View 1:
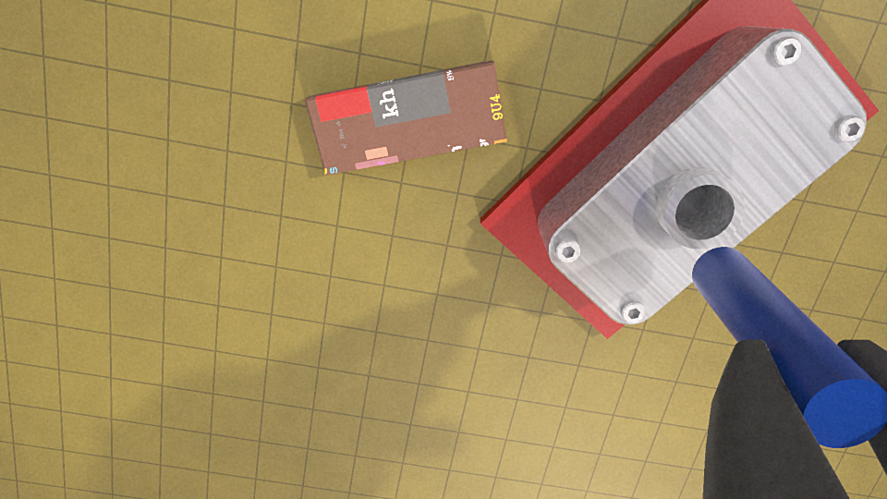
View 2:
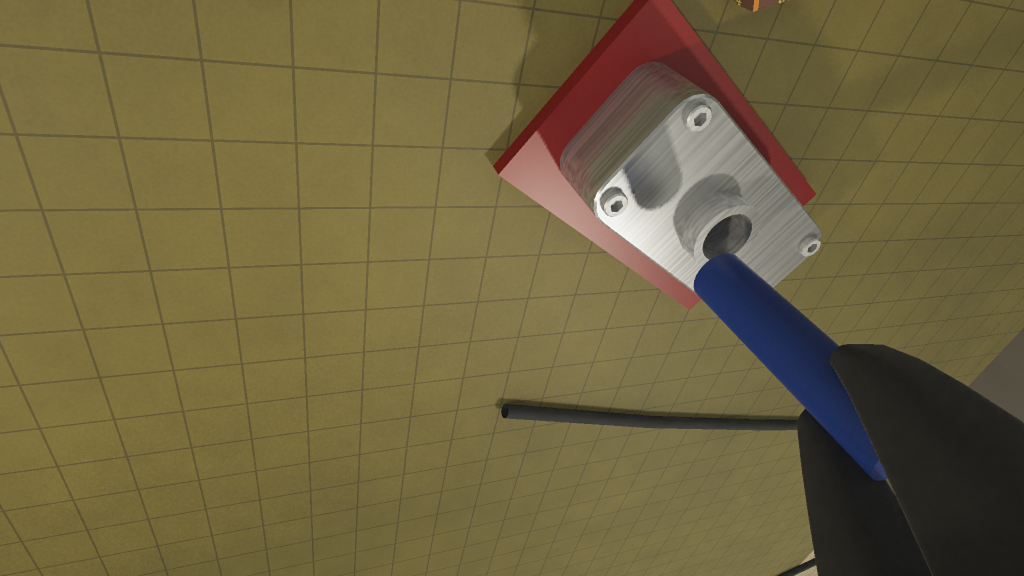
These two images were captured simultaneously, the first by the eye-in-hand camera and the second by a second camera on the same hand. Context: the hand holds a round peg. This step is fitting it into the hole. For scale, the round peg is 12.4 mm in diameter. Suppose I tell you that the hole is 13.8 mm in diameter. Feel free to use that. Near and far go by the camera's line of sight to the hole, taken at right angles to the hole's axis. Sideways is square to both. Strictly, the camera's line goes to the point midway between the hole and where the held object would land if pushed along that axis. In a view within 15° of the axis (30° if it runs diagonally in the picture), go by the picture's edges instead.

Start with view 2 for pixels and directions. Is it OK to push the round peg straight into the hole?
No. Shift the round peg 7.8 mm up in the image and 6.8 mm farther from the camera. Then slide it straight in.
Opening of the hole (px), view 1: [704, 212]
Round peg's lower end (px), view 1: [720, 272]
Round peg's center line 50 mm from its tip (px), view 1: [840, 407]
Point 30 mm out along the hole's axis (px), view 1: [765, 262]
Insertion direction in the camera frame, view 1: [0.00, -0.37, 0.93]
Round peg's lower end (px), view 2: [717, 275]
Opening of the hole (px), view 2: [727, 238]
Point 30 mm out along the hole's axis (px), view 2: [811, 317]
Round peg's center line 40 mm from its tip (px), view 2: [849, 403]
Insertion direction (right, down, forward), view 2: [-0.32, -0.61, 0.72]
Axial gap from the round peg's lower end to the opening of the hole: 11.3 mm
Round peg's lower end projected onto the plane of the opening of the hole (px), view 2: [690, 248]
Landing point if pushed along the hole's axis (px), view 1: [700, 253]
